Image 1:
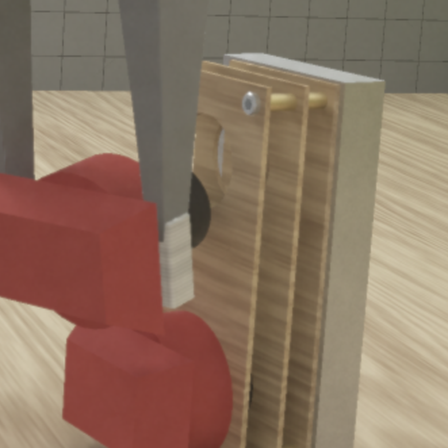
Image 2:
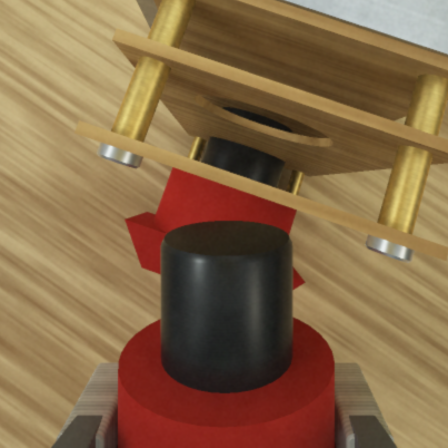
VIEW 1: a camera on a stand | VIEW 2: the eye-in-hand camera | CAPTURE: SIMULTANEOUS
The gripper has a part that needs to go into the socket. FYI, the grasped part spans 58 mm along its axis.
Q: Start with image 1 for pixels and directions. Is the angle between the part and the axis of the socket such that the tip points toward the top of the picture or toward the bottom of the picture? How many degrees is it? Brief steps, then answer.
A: Tip at [174, 204]
50 mm back along its center line: [65, 257]
If it were straight, that would be at [27, 216]
The difference has a component of 42.1 px toward the bottom of the picture
At about 3.6 px/mm, that's 42.1 / 3.6 = 11.7 mm
Its back end leans asin(11.7 / 50) = 14° that way, so its tip points toward the top of the picture
Answer: 14° up
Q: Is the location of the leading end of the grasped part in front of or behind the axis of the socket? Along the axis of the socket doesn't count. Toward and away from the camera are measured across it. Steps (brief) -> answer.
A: Image 1: tip at [174, 204], socket at [203, 160]
Image 2: tip at [227, 235], socket at [240, 189]
Let g be the gap along the axis, d the offset away from image 1's camera, and s the offset downward in image 1
s ≈ 12.3 mm
In image 1 it looks 9.6 mm out along the axis: 0.82 g + 0.58 d - 0.01 s = 9.6
In image 2 it looks 0.5 mm across the axis (right is positive): -0.98 d + 0.22 s = 0.5
Solving: g = 10.3 mm, d = 2.3 mm
Answer: behind
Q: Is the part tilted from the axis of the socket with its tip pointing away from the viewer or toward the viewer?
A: away
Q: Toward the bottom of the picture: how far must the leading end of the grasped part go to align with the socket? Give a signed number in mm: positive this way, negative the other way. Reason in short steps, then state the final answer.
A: Tip at [174, 204], socket at [203, 160]
Gap along the axis ≈ 10.3 mm
Pushed straight in, it lands at [202, 202]
Its miss has a component of 41.1 px toward the bottom of the picture
Scale that way ≈ 3.33 px/mm
Offset = 41.1 / 3.33 = 12.3 mm
Answer: -12.3
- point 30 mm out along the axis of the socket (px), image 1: [119, 166]
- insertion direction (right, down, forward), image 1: [0.85, -0.05, 0.53]
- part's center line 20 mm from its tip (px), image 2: [227, 327]
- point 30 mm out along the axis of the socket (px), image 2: [187, 348]
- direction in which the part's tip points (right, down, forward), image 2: [0.00, -1.00, 0.00]
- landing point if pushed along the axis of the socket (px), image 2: [242, 190]
